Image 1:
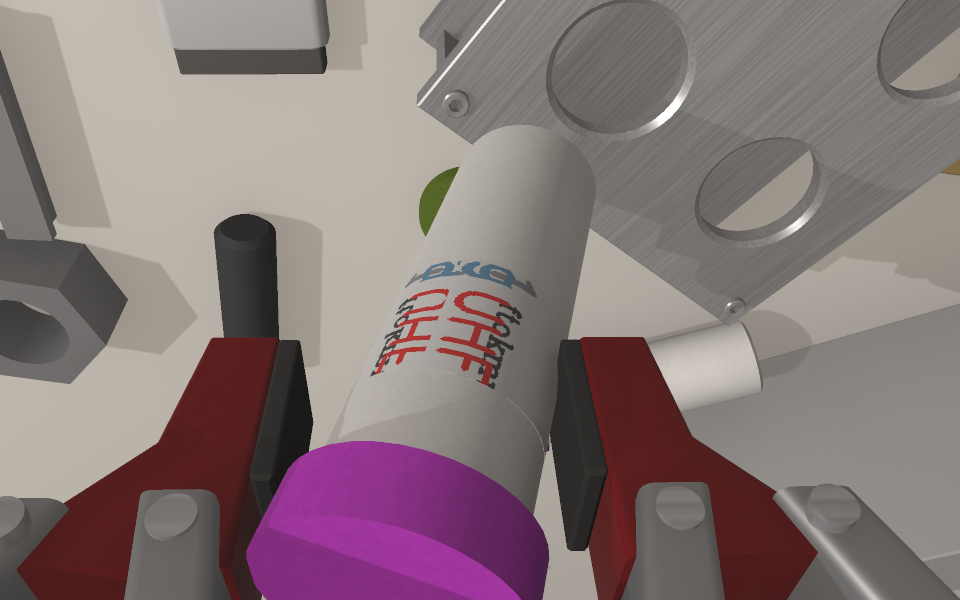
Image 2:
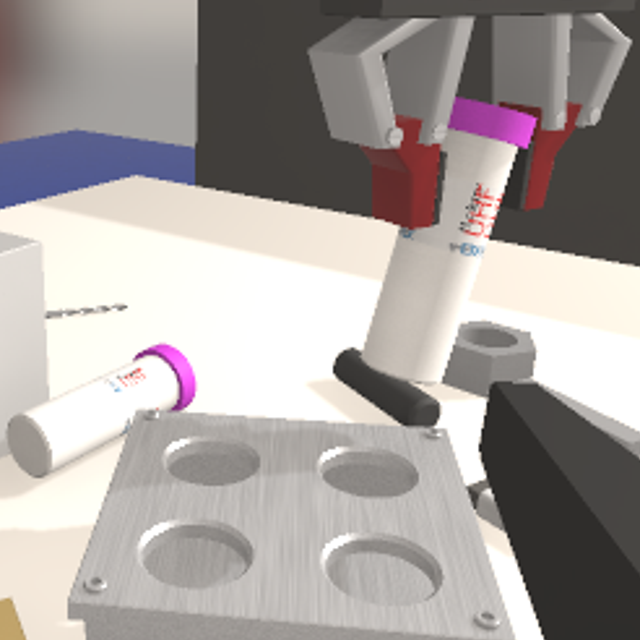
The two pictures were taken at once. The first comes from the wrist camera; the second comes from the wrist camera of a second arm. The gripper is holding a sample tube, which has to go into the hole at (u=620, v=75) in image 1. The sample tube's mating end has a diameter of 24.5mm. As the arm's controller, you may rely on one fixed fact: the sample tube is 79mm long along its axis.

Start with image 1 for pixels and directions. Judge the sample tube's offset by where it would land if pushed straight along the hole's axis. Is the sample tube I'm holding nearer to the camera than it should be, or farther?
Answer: It's farther than it should be.
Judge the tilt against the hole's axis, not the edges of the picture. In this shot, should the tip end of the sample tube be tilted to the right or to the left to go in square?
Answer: It should be tilted to the left.
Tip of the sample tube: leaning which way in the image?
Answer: Right
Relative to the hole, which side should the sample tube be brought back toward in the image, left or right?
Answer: Right
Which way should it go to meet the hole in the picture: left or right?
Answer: Right
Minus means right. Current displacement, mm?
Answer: 22.2 mm
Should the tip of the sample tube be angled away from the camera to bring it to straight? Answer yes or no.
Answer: no
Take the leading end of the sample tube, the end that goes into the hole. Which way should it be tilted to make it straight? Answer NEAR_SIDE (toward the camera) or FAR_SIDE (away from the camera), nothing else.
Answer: NEAR_SIDE
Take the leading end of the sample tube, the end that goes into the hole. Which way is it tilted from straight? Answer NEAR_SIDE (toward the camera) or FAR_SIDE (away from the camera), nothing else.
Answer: FAR_SIDE
